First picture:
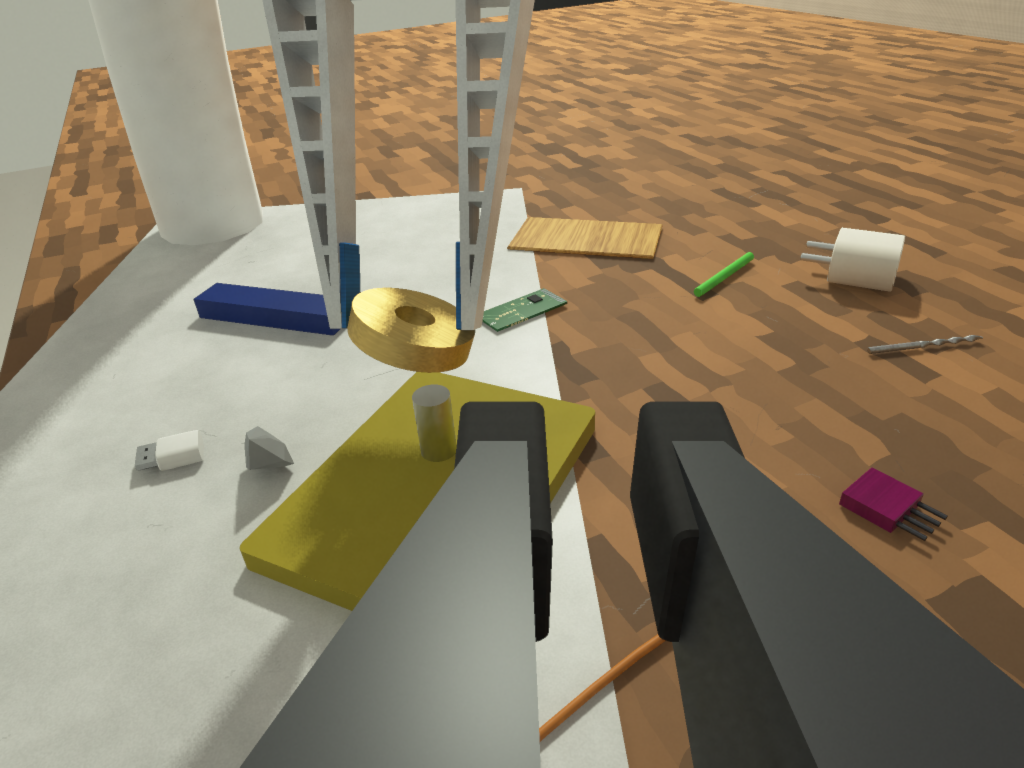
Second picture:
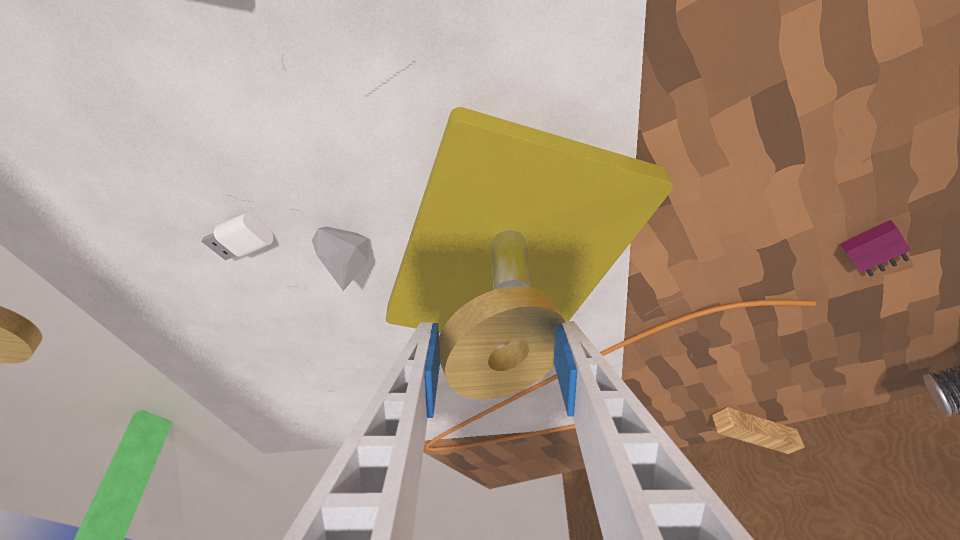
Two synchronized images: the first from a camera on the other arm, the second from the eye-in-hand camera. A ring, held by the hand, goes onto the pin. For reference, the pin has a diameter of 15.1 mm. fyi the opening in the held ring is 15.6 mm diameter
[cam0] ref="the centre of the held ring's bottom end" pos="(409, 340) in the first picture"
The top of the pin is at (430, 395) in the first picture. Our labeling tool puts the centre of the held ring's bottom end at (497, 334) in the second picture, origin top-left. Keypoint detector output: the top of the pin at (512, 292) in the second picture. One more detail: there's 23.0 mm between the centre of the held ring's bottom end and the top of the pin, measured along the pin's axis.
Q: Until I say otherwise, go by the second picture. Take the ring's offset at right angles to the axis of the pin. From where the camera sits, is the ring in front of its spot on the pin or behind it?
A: in front
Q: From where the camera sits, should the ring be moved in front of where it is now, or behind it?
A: behind
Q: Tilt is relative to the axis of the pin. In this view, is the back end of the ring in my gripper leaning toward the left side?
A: No
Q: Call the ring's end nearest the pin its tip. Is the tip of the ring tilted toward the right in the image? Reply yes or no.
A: no
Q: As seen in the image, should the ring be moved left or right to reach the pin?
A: Right
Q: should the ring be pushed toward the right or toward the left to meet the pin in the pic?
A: toward the right
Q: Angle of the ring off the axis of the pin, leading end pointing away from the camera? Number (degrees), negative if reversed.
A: 7
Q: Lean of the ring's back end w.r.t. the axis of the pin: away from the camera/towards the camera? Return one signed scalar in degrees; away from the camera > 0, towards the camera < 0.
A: -7
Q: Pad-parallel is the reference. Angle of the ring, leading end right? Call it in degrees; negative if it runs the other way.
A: -19
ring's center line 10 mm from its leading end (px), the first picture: (414, 317)
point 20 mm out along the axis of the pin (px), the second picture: (514, 333)
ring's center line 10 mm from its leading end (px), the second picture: (507, 354)
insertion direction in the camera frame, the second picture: [-0.01, -0.75, 0.66]
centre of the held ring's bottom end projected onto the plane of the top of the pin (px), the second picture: (496, 286)
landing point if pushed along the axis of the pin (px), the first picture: (416, 389)
